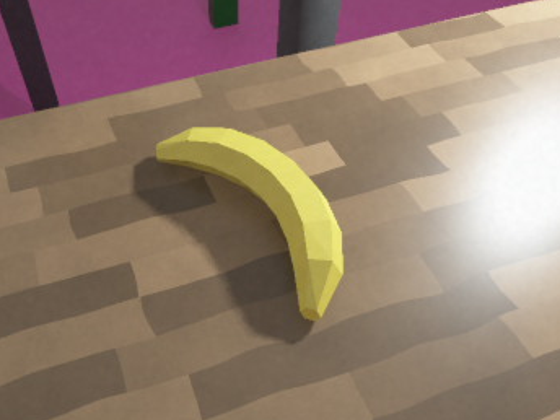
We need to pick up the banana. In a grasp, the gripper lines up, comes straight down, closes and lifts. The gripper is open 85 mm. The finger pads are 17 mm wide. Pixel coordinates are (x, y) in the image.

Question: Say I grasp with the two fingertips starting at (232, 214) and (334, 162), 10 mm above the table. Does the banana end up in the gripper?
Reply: Yes.
